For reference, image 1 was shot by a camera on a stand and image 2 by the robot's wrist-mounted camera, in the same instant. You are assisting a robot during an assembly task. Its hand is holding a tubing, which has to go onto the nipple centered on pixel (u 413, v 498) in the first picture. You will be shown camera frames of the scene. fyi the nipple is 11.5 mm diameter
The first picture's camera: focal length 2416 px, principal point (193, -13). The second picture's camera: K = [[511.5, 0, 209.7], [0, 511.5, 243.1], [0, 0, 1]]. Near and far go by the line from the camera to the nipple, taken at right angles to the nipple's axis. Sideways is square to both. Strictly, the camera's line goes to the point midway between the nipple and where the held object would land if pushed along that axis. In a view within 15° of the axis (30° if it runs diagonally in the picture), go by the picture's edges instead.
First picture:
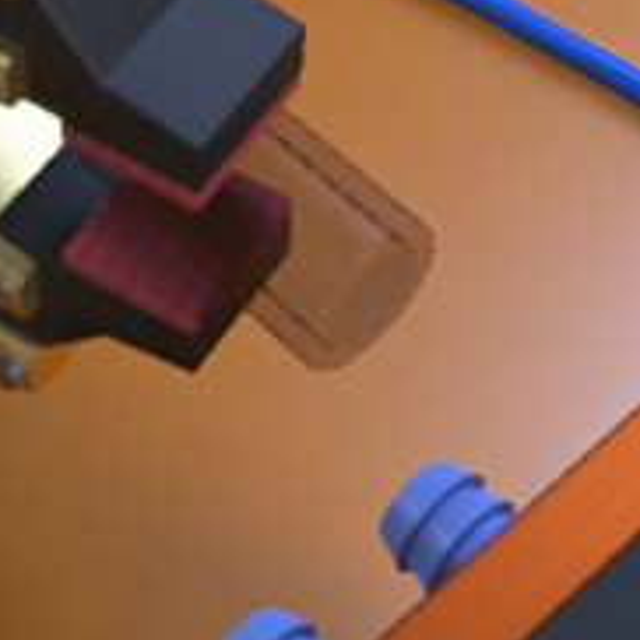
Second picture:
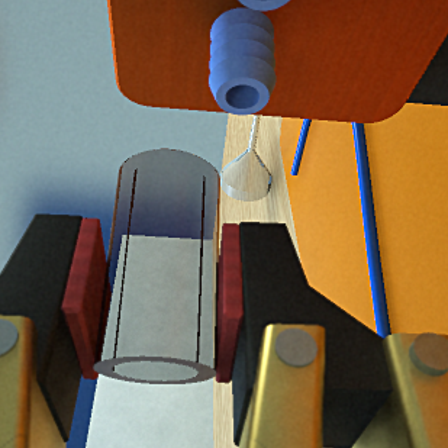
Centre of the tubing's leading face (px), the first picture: (372, 300)
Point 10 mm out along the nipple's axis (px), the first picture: (336, 428)
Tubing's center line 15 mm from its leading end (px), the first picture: (259, 202)
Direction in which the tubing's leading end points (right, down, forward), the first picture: [0.67, 0.55, -0.49]
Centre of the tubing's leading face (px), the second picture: (169, 179)
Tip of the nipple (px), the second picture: (242, 97)
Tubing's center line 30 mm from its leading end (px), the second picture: (156, 357)
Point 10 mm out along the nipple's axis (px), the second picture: (242, 145)
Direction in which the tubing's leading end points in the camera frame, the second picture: [0.03, -0.89, 0.45]
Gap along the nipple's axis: 13 mm
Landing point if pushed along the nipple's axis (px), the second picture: (174, 119)
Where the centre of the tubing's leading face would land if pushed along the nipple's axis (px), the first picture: (474, 388)

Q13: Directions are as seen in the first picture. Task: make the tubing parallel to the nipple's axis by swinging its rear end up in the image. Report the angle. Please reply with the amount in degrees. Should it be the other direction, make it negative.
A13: 0.0

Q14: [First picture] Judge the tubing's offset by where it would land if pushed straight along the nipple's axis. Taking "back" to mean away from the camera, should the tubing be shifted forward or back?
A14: back

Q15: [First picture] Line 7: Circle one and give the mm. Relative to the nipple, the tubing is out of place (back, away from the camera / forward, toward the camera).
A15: Forward, toward the camera, 7 mm
